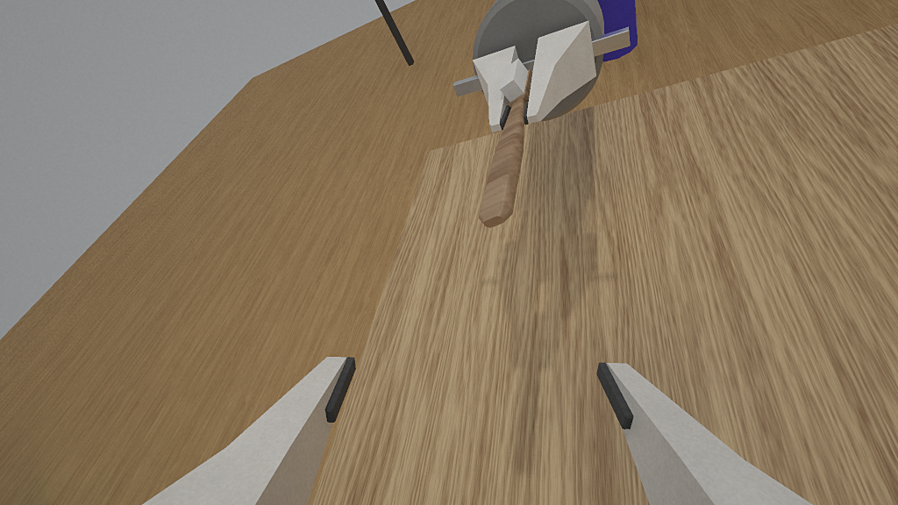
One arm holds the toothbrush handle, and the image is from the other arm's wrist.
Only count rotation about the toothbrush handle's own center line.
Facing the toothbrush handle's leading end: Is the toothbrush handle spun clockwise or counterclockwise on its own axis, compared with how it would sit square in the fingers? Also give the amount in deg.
counterclockwise, 20°
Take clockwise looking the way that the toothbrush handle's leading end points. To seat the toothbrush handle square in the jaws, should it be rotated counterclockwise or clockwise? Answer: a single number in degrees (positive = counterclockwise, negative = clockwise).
20
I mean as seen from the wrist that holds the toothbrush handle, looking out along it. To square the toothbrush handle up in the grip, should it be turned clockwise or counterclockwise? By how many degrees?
counterclockwise, 20°
